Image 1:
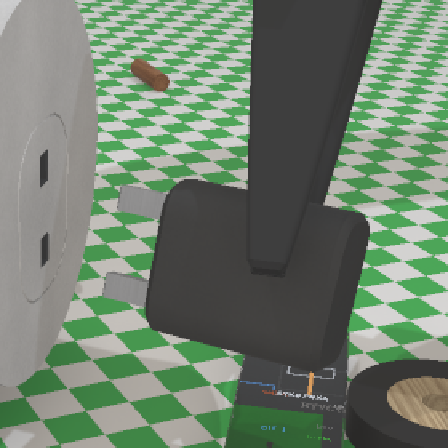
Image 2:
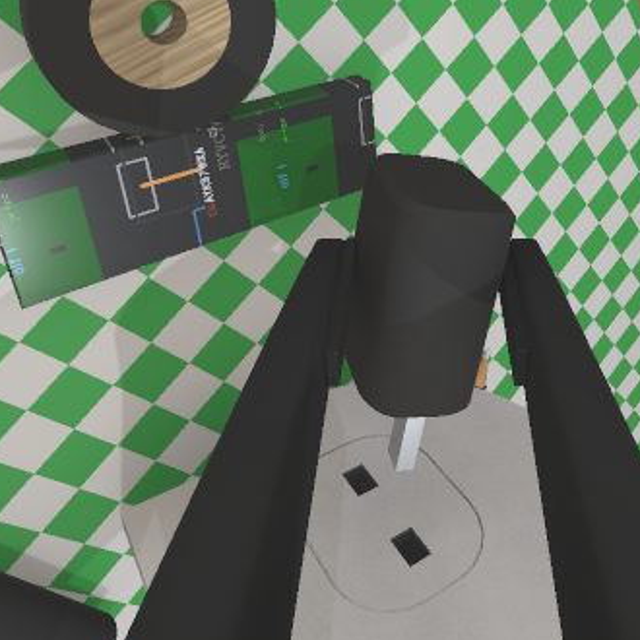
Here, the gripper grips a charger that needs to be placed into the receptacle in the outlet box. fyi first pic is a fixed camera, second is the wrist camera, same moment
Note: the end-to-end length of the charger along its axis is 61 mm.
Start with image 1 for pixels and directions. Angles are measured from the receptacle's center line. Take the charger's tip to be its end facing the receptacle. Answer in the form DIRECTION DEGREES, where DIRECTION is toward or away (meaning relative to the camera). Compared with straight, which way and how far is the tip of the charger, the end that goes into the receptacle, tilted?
away 10
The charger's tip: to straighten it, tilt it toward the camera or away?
Toward, by 10°.
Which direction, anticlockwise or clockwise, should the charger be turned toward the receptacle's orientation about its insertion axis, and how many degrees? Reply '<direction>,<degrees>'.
anticlockwise,17
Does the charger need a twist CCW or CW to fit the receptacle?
It needs a 17° twist CCW.
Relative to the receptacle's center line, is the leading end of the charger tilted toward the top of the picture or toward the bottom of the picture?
Up
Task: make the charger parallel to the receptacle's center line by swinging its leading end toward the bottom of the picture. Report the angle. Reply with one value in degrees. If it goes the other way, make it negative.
5
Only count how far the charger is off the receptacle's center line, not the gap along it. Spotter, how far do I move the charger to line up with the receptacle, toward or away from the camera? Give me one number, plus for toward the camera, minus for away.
-1.1 mm
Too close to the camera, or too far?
Too close.
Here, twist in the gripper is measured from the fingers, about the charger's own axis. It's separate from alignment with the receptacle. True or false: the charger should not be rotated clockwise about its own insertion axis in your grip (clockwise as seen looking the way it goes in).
False
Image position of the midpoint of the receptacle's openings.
[44, 209]
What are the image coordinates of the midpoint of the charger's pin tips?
[114, 241]
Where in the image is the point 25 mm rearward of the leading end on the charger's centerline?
[203, 261]
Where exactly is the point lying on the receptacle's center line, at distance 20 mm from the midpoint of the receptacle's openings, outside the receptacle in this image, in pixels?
[118, 219]
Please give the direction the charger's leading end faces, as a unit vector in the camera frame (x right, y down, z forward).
[-0.88, -0.28, 0.39]
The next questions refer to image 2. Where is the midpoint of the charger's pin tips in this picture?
[386, 428]
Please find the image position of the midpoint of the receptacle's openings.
[384, 511]
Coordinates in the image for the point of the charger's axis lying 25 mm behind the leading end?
[406, 333]
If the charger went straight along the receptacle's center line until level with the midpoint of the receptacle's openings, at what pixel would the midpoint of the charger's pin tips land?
[384, 492]
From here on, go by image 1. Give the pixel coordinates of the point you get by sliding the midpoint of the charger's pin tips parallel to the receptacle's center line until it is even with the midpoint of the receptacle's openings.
[40, 230]
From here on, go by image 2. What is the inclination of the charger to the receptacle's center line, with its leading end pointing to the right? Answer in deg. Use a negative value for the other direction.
-9
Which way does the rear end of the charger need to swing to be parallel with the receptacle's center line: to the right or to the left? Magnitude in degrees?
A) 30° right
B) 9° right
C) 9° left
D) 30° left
C
